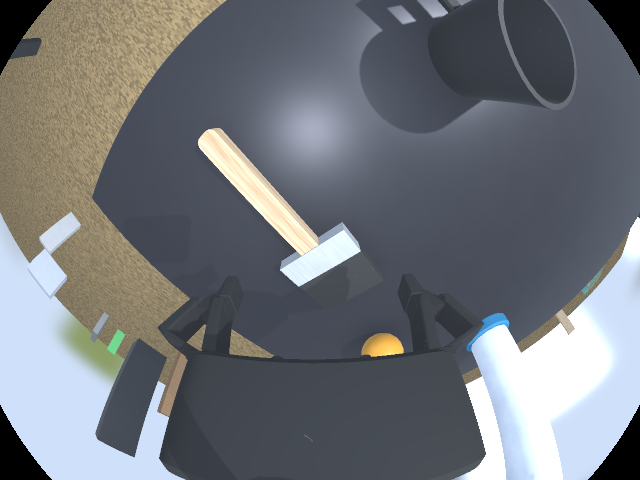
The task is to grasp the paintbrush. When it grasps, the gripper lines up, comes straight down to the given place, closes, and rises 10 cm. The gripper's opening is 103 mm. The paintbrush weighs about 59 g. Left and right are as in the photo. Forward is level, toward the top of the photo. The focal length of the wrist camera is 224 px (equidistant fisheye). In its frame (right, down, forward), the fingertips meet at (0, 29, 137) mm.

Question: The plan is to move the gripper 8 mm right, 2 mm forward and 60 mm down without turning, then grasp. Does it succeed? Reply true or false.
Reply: true

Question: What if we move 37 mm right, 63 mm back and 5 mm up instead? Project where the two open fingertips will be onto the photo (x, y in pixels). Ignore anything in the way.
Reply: (302, 345) and (422, 337)

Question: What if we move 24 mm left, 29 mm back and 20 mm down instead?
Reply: (228, 292) and (355, 294)

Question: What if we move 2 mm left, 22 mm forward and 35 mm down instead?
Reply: (246, 229) and (389, 227)

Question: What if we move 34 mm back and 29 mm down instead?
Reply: (258, 290) and (381, 289)
